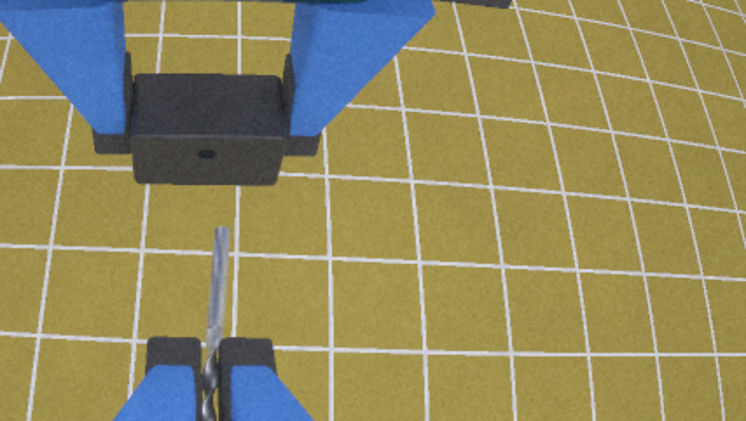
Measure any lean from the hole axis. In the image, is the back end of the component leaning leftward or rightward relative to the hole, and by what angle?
Leftward, 4°
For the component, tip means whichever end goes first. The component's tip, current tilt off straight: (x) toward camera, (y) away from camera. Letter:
y
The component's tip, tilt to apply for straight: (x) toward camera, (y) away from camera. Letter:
x
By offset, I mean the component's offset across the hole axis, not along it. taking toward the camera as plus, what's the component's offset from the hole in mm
+6.1 mm
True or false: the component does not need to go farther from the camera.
False
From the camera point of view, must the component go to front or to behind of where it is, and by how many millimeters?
To behind, 6.1 mm
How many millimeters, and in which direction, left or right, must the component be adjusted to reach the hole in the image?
3.2 mm, left
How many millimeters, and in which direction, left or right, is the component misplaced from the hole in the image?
3.2 mm, right
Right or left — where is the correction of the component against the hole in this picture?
Left
